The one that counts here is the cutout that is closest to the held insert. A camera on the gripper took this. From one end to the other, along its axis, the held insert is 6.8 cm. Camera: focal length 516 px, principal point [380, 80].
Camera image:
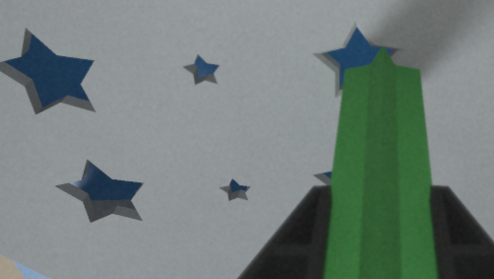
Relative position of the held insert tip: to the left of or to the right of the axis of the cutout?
Right
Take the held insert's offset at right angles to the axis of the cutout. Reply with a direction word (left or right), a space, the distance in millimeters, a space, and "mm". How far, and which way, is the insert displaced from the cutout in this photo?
right 5.8 mm
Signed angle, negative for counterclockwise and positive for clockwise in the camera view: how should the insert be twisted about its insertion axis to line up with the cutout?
-3°
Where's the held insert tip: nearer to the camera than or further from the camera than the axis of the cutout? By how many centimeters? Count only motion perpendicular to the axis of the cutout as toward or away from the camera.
Further, 0.22 cm
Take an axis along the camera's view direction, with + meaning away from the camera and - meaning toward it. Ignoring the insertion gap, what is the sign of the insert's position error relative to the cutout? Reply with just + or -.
+
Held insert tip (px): [382, 79]
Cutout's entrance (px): [359, 64]
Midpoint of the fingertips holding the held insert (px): [380, 209]
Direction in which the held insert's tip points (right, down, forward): [0.01, -0.54, 0.84]
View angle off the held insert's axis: 32°
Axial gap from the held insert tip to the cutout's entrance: 0.31 cm
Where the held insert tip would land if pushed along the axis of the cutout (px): [382, 73]
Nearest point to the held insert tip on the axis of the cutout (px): [359, 71]
